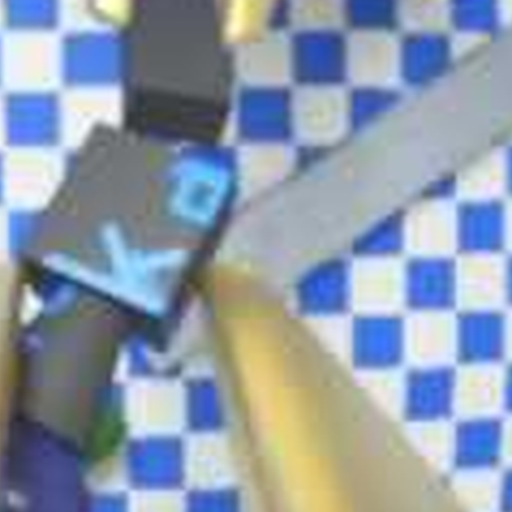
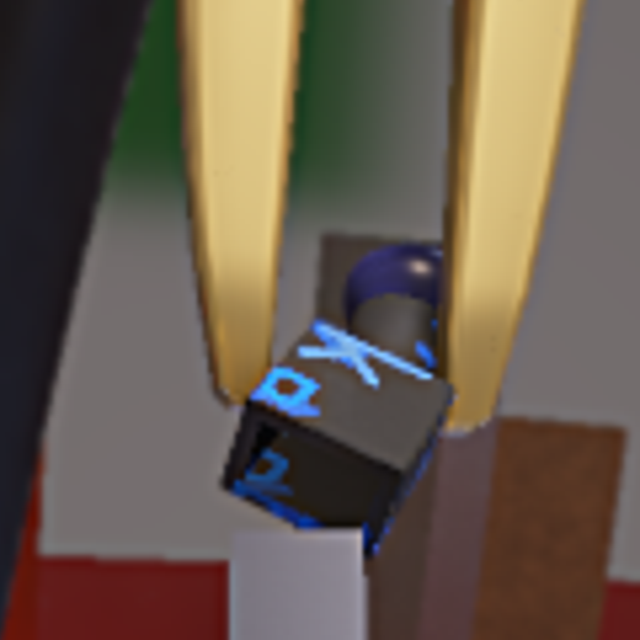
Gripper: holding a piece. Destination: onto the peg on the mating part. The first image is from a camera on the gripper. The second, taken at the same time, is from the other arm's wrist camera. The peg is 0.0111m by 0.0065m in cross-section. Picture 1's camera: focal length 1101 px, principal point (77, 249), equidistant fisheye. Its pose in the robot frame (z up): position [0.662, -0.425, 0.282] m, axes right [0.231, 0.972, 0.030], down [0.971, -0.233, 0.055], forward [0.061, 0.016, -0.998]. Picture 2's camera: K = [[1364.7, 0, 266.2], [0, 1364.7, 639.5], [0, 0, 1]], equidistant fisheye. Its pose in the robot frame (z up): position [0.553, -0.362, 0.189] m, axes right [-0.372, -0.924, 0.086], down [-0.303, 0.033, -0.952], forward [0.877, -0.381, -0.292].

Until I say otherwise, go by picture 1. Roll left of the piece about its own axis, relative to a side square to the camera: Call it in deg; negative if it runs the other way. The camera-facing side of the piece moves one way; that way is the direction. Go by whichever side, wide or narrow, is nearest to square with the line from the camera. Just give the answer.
14.5
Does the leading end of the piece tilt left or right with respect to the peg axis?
right
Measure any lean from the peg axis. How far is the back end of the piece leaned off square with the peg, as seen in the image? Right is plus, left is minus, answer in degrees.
-29.4°
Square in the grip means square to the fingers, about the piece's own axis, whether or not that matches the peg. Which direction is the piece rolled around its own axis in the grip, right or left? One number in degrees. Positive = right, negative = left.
-5.5
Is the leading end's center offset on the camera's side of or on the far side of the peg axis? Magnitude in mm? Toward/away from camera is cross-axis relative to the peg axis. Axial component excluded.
far side, 1.1 mm
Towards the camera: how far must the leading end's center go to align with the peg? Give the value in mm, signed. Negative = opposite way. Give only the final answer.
1.1
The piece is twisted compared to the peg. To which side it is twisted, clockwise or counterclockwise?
Counterclockwise
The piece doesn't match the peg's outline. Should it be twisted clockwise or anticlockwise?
clockwise
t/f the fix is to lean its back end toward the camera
true
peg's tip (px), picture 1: (177, 118)
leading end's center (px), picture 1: (166, 171)
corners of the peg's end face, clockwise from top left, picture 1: (134, 86), (234, 103), (218, 148), (121, 133)
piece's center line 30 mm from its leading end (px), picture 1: (30, 420)
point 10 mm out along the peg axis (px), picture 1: (183, 177)
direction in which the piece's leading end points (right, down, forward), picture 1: [0.46, -0.82, 0.34]
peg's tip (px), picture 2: (296, 548)
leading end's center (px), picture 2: (309, 481)
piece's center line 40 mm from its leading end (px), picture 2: (433, 309)
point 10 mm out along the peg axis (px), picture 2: (294, 449)
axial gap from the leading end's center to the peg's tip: 7.6 mm
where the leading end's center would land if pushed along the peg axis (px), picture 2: (310, 556)
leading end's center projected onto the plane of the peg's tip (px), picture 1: (162, 127)
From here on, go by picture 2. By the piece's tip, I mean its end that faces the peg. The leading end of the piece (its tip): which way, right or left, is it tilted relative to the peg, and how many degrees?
Left, 21.5°
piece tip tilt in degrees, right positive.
-21.5
